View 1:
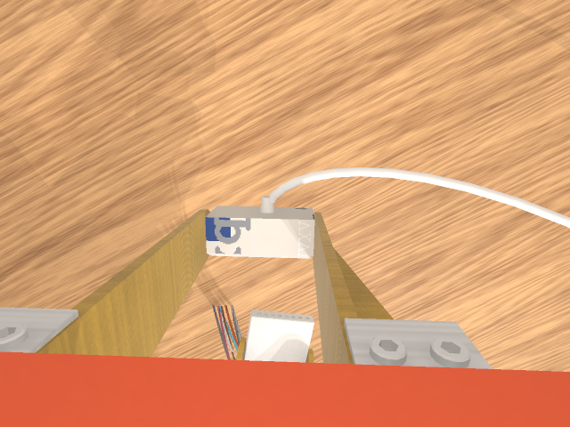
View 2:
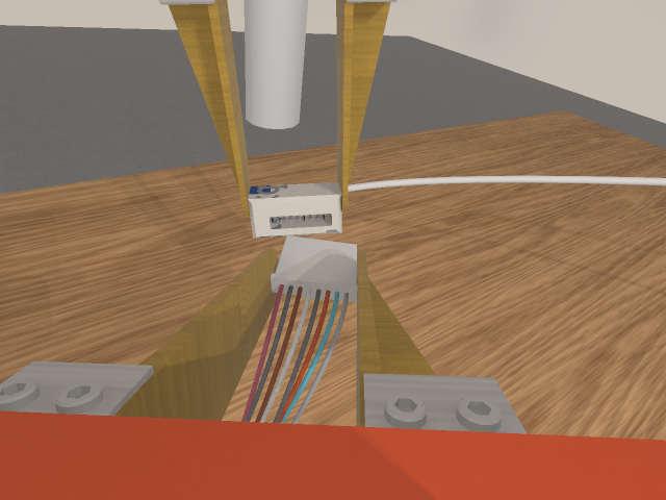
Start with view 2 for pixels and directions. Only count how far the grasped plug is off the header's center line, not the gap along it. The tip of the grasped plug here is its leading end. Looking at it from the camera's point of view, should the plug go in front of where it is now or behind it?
behind

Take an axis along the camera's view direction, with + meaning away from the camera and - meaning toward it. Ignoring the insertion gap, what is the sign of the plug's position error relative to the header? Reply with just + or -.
-

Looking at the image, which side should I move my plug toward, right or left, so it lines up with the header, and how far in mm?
Left, 7.3 mm

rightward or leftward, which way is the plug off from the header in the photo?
rightward

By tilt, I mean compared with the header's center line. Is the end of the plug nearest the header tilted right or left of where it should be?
right

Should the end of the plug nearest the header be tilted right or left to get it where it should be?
left

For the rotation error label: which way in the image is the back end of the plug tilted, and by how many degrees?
Left, 9.0°

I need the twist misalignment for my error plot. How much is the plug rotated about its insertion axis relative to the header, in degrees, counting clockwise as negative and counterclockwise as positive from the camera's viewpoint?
-7.4°

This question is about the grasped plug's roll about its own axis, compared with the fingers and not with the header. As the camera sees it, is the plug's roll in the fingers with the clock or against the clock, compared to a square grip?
with the clock

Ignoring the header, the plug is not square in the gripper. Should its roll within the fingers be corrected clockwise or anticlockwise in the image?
Anticlockwise

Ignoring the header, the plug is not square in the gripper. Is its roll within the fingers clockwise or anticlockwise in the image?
Clockwise
